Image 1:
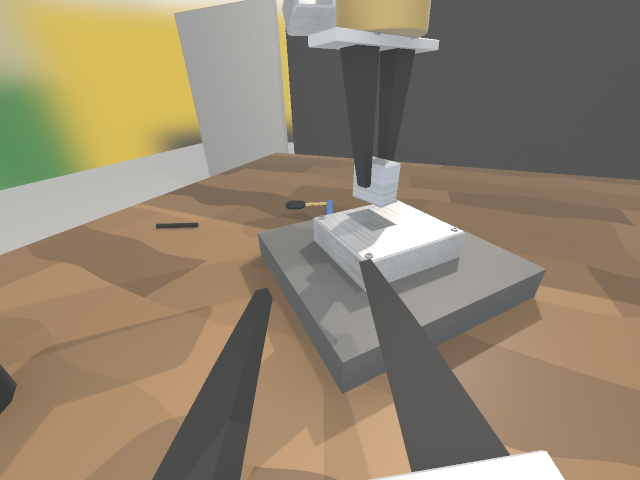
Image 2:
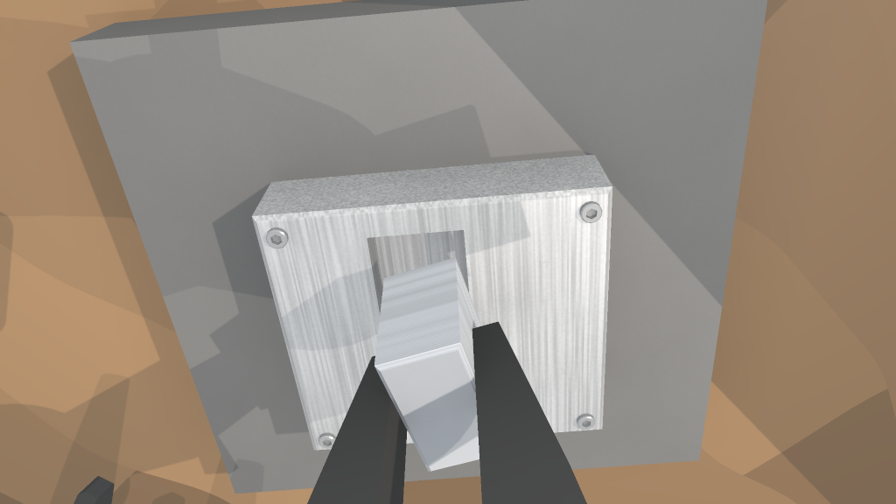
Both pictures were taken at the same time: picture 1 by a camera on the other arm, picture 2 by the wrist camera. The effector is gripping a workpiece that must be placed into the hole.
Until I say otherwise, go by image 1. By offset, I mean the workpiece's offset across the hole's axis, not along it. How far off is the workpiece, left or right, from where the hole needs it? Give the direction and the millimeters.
1.9 mm right
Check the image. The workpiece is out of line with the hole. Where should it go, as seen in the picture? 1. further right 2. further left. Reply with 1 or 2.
2
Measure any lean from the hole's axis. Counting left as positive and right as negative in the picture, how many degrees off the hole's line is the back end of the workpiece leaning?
-2°
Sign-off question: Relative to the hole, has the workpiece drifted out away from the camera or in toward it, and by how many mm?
Out away from the camera, 6.0 mm
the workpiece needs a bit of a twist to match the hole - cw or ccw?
cw
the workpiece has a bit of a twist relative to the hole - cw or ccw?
ccw
